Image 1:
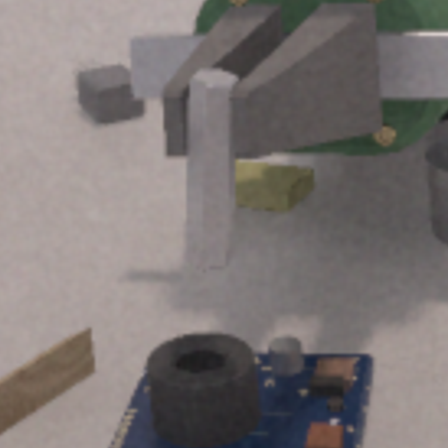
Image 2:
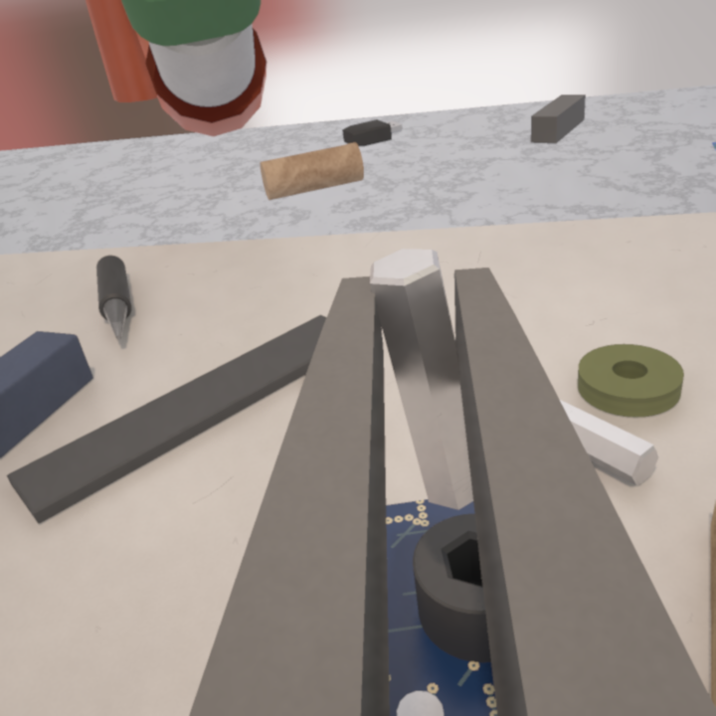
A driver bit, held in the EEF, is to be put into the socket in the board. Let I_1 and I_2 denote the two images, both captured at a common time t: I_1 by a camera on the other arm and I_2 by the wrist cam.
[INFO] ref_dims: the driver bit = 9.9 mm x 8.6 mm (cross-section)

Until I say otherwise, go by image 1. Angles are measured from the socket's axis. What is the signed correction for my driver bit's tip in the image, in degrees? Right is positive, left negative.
7°
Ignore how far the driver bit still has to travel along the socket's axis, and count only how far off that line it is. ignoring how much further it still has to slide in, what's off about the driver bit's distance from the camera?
it's too far
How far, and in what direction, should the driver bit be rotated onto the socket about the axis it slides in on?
7 degrees counterclockwise
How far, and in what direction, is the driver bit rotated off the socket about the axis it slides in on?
7 degrees clockwise
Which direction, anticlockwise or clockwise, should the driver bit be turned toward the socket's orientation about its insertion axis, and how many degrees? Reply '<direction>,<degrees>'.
anticlockwise,7
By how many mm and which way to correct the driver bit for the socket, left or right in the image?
3.7 mm left
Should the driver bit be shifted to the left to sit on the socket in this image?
Yes
